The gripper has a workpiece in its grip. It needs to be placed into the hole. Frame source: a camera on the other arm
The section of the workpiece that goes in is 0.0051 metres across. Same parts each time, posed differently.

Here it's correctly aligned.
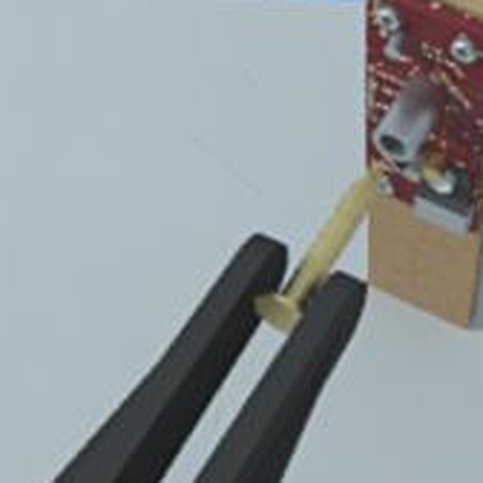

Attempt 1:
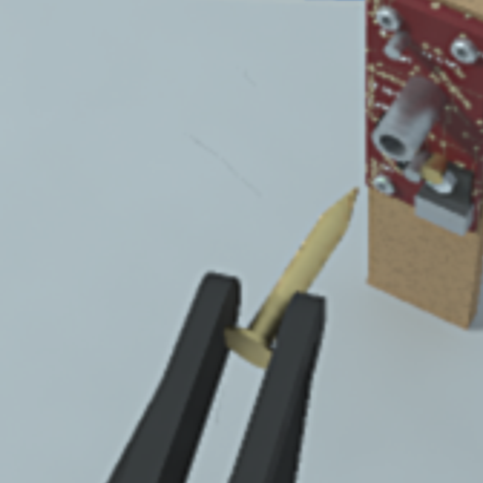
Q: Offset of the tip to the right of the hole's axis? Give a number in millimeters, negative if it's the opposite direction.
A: -1.3
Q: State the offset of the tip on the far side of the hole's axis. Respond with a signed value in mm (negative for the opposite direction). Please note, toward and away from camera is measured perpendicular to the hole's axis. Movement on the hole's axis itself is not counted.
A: -0.4
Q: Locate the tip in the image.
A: [357, 188]

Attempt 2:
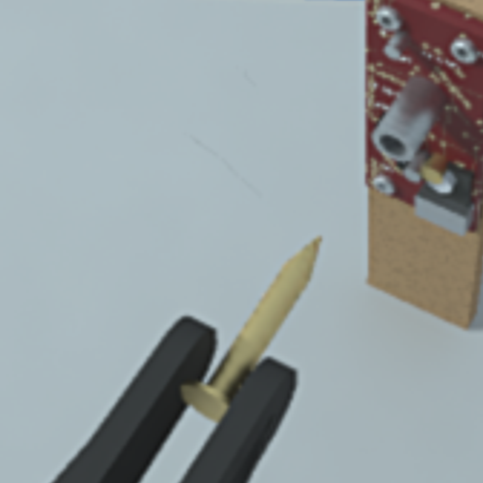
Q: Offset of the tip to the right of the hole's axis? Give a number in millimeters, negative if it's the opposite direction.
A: -2.0
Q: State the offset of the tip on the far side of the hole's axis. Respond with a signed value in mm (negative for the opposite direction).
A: -2.9
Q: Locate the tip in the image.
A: [320, 237]
